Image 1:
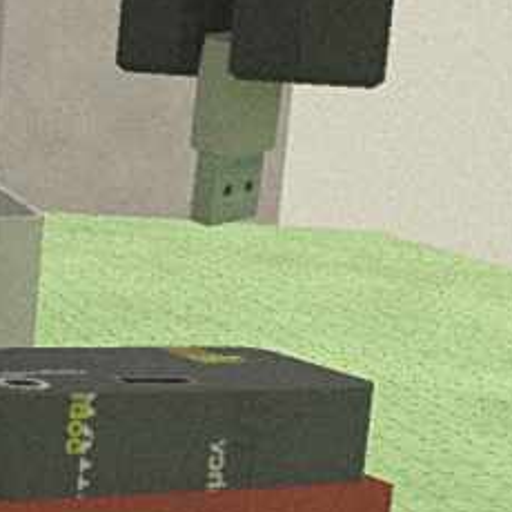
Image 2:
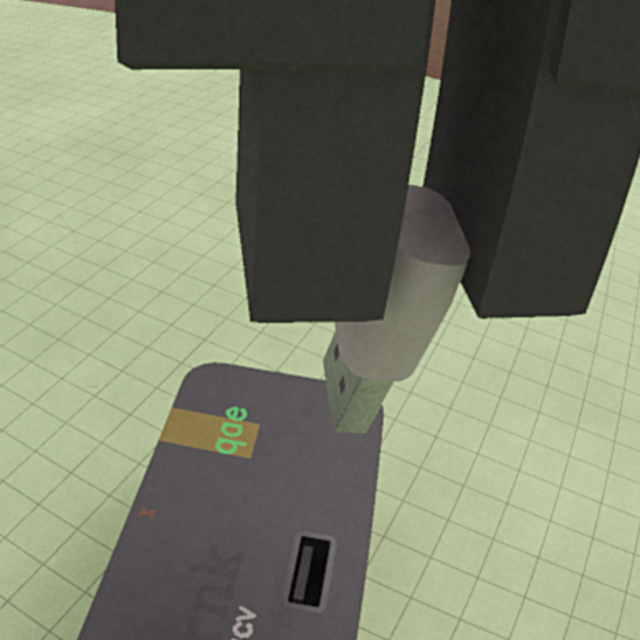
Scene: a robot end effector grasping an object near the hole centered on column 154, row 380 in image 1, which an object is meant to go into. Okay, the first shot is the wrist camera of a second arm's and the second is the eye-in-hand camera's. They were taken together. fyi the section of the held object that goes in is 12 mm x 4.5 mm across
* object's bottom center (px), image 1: (223, 218)
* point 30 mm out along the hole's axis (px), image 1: (171, 199)
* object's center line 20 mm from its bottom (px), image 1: (237, 99)
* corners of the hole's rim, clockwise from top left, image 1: (114, 378), (177, 377), (193, 382), (130, 384)
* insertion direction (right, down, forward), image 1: [-0.07, 0.99, 0.15]
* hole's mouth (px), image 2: (310, 570)
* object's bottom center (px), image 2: (343, 396)
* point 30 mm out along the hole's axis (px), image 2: (339, 441)
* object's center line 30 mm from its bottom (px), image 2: (423, 223)
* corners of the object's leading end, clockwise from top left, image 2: (321, 360), (352, 362), (365, 434), (332, 432)
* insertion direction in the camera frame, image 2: [0.00, 0.81, 0.59]
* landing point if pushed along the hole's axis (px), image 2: (318, 514)
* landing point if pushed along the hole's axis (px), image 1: (207, 379)
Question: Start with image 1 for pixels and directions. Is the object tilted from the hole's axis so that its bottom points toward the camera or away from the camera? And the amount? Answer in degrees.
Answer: away, 11°
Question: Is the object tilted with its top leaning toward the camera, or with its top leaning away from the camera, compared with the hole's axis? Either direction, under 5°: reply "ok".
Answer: toward
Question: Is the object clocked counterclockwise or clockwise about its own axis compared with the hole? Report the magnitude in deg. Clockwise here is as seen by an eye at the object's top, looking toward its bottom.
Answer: counterclockwise, 16°
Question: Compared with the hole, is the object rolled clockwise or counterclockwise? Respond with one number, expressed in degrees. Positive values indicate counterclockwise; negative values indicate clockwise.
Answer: 16
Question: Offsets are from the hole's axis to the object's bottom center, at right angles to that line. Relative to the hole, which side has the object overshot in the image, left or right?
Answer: Right
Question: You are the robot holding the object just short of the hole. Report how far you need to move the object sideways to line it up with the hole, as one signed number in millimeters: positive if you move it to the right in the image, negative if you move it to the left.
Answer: -9 mm
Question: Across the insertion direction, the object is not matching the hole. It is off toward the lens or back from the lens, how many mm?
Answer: Back from the lens, 7 mm.
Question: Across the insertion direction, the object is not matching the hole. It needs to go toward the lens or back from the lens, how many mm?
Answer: Toward the lens, 7 mm.
